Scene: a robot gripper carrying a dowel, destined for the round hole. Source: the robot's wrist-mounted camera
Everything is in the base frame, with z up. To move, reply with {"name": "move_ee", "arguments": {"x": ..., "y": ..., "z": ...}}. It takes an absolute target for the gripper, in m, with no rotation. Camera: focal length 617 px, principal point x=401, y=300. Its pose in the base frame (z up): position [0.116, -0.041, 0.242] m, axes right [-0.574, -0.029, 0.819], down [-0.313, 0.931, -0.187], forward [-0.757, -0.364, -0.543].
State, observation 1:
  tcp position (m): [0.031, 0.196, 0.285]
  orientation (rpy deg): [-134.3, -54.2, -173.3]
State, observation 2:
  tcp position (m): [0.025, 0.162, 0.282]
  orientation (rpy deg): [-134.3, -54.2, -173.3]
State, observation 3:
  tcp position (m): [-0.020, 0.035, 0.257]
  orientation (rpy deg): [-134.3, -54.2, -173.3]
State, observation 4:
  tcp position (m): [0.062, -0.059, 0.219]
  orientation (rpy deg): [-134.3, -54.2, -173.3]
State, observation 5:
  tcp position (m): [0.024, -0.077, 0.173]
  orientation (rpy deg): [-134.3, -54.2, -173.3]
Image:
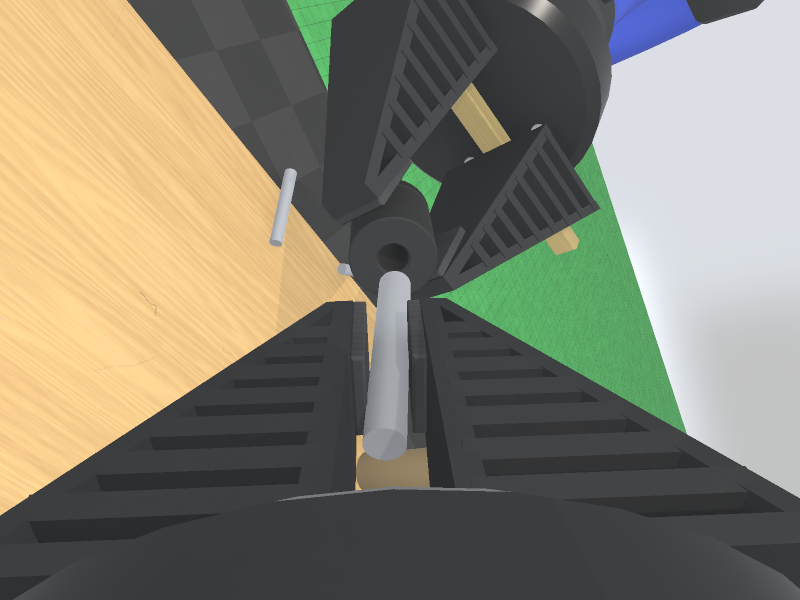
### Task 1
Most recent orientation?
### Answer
[-134.3, -54.2, -173.3]
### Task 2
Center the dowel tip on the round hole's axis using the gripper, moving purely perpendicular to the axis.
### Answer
{"name": "move_ee", "arguments": {"x": 0.024, "y": -0.077, "z": 0.173}}
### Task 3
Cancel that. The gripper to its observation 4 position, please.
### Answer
{"name": "move_ee", "arguments": {"x": 0.062, "y": -0.059, "z": 0.219}}
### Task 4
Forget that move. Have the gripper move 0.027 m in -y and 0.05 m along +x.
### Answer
{"name": "move_ee", "arguments": {"x": 0.074, "y": -0.104, "z": 0.173}}
